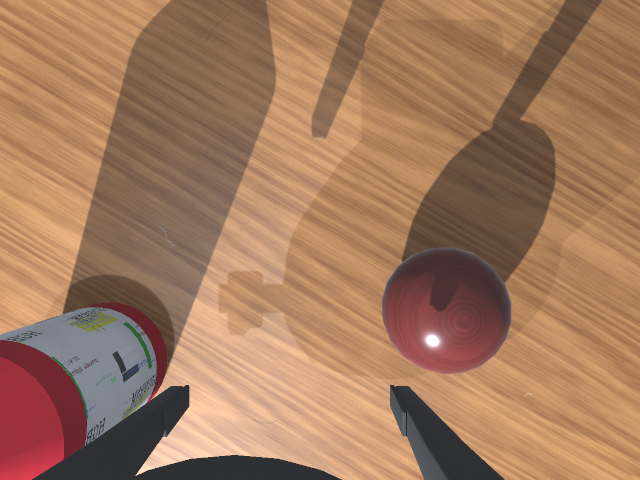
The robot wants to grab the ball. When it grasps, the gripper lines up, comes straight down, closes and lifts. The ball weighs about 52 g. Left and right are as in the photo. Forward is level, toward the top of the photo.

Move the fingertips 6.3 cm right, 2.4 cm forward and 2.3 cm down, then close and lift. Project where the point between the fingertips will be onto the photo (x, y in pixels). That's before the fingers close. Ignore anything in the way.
(452, 312)

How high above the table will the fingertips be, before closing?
4.9 cm

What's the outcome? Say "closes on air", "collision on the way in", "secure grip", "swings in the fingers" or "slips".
slips

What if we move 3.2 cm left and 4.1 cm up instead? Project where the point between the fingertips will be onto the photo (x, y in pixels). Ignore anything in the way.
(151, 454)
